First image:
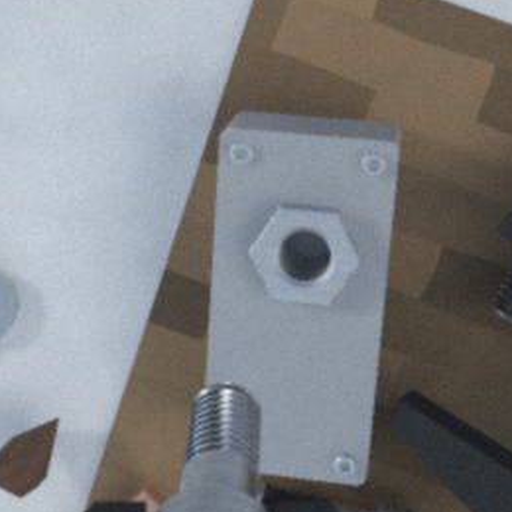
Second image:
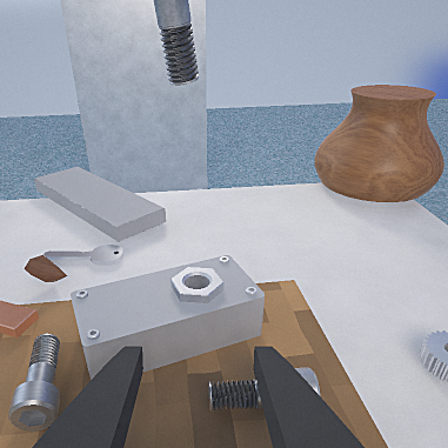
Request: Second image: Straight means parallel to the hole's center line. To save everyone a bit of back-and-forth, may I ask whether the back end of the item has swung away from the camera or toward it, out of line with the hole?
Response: Toward

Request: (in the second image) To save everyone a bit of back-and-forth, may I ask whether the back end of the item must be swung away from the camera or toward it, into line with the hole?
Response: Away

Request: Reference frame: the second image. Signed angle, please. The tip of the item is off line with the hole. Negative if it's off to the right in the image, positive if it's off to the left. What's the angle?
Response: -7°

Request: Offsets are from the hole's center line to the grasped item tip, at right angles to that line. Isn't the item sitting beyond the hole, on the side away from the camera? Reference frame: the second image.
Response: Yes

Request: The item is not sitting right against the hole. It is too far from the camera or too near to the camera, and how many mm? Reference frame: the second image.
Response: Too far from the camera, by 3.9 mm.

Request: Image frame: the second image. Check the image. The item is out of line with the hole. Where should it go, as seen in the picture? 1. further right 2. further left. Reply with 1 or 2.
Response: 1

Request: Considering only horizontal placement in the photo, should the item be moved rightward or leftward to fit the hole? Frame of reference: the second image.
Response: It should be moved rightward.

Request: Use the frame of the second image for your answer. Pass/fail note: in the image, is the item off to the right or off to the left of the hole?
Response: Off to the left
